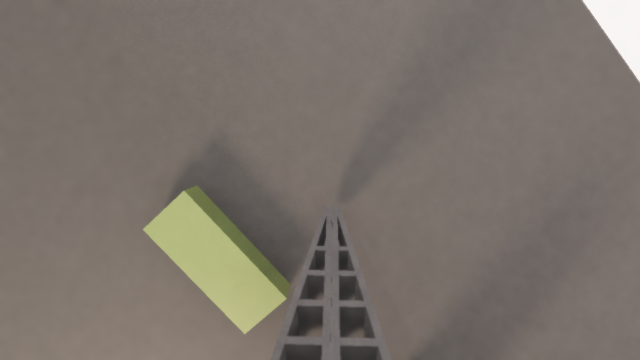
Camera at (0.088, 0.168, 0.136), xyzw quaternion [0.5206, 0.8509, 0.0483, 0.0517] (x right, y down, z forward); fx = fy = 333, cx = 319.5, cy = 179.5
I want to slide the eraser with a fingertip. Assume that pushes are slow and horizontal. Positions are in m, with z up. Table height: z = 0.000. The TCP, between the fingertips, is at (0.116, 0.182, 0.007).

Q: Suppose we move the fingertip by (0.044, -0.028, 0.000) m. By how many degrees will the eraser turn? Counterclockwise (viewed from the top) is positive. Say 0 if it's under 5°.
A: -38

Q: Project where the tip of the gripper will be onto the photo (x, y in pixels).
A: (222, 276)

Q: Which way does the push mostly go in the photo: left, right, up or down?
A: left
